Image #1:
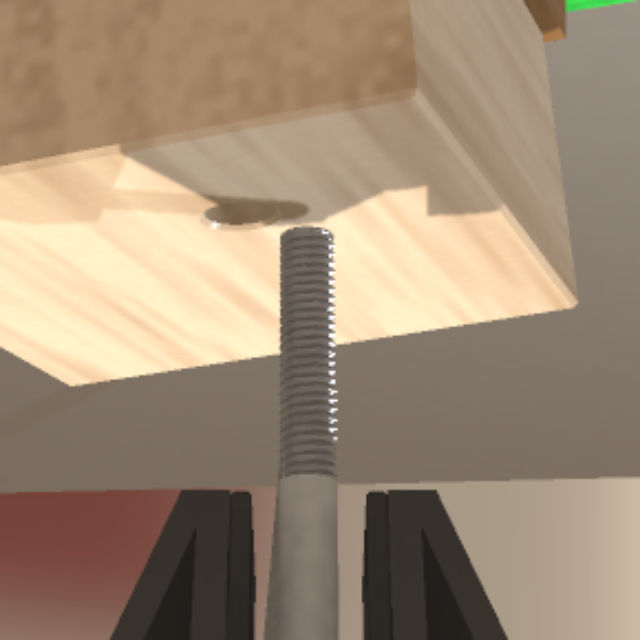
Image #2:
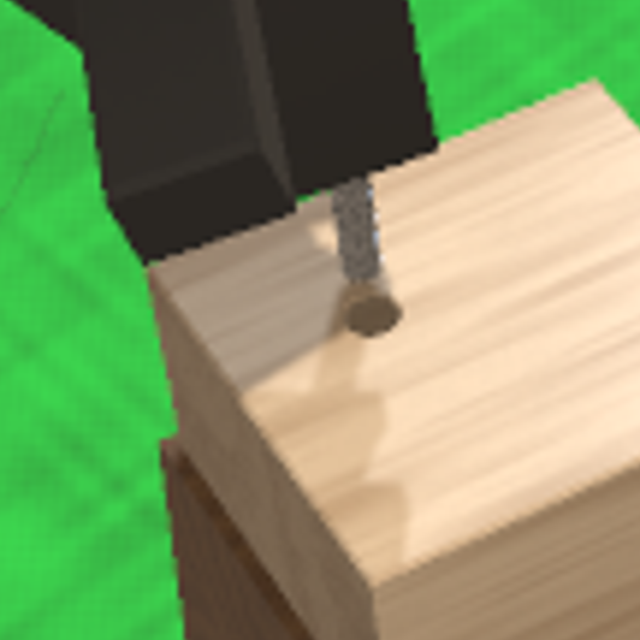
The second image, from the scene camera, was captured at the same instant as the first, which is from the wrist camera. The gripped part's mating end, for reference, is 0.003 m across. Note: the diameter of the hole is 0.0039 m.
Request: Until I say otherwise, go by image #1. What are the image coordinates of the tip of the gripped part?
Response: (307, 235)
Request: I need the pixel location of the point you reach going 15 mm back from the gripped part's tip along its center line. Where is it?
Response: (308, 528)
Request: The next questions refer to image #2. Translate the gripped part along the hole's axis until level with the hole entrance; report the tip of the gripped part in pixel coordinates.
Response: (363, 280)
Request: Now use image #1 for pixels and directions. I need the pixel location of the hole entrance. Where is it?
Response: (240, 216)
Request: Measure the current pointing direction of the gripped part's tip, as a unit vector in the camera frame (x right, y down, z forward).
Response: [0.00, -0.86, 0.52]
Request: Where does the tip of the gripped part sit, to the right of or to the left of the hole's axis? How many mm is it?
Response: Right, 3.5 mm
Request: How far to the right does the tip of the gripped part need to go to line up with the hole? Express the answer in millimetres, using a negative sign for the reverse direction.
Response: -3.5
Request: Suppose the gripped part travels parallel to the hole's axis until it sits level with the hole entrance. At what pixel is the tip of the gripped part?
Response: (305, 212)
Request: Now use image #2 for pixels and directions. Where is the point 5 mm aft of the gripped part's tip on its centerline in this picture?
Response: (355, 219)
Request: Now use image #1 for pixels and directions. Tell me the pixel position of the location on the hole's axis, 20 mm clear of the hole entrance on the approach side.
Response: (257, 613)
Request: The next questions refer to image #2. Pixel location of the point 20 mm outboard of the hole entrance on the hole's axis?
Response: (341, 101)
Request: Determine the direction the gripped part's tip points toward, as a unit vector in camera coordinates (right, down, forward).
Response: [0.02, 0.62, 0.79]
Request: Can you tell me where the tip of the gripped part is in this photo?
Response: (362, 267)
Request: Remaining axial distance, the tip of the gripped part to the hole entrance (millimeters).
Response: 1.2 mm
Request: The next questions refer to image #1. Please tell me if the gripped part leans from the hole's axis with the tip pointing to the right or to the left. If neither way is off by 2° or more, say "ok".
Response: Right
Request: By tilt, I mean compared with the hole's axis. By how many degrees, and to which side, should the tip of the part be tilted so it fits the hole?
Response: 3° to the left
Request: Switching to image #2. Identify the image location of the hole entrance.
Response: (371, 314)
